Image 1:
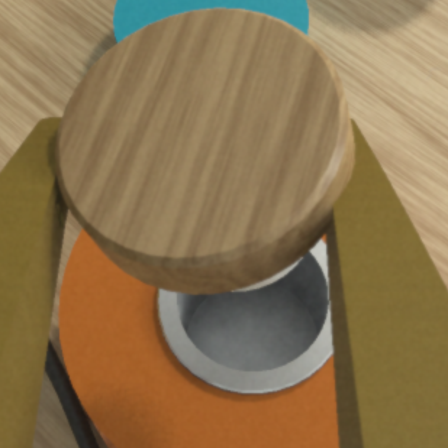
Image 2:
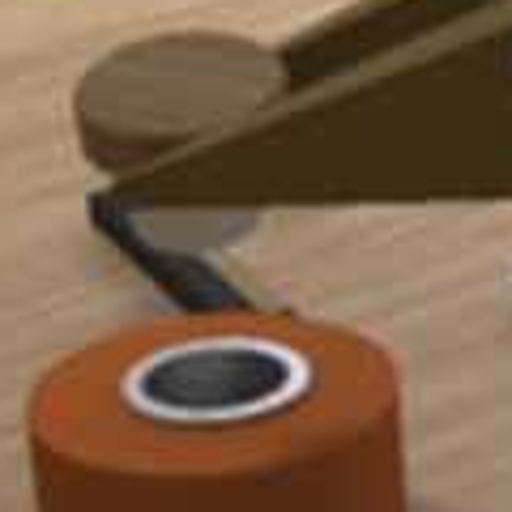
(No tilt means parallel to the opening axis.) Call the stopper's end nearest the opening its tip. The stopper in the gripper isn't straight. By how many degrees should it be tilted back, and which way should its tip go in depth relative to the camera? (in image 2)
10.6°, tip toward the camera
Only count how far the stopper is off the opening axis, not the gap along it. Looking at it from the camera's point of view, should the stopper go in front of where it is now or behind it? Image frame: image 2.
behind
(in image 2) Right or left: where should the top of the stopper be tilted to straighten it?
right
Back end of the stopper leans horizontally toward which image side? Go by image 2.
Left
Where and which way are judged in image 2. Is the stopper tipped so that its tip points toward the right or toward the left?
Its tip points toward the right.
